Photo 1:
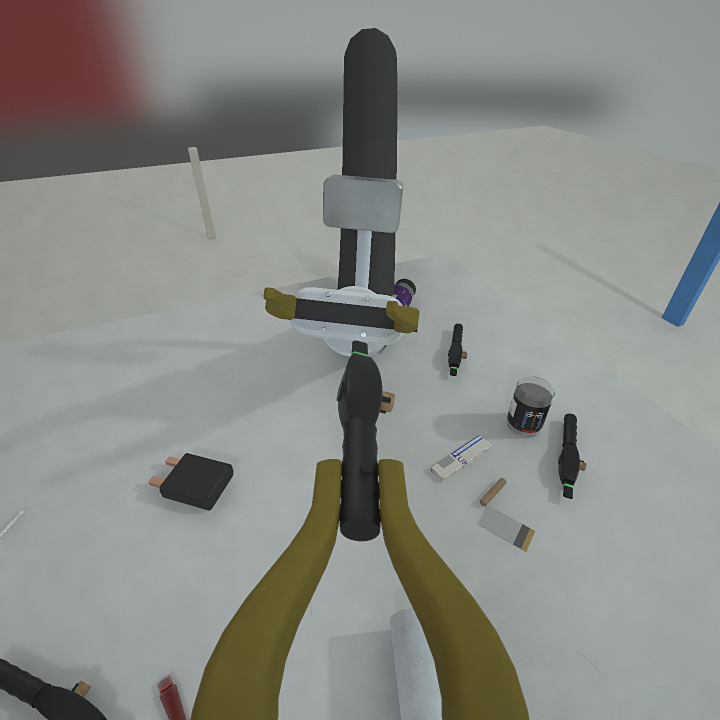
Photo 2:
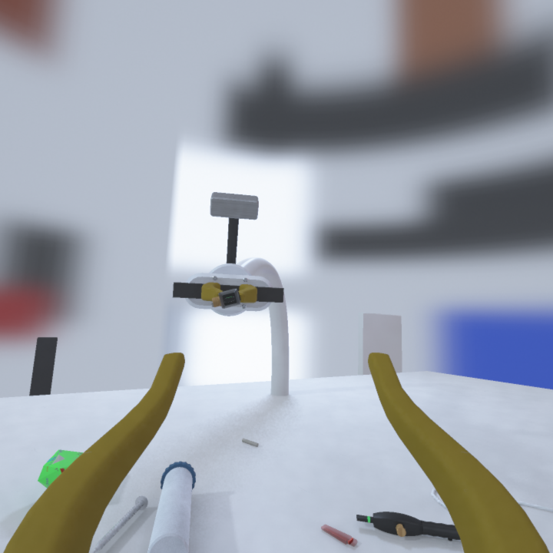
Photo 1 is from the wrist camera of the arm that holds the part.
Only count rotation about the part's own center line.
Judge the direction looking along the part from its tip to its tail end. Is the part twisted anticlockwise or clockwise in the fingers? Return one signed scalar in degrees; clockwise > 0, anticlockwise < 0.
-17.1
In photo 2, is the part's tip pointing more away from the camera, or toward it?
toward
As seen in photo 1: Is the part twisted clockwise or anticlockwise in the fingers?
clockwise
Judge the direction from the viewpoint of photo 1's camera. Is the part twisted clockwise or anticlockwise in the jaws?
clockwise
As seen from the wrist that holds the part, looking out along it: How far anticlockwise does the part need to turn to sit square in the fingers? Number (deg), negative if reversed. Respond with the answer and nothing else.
17.1
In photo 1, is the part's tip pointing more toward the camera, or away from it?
away
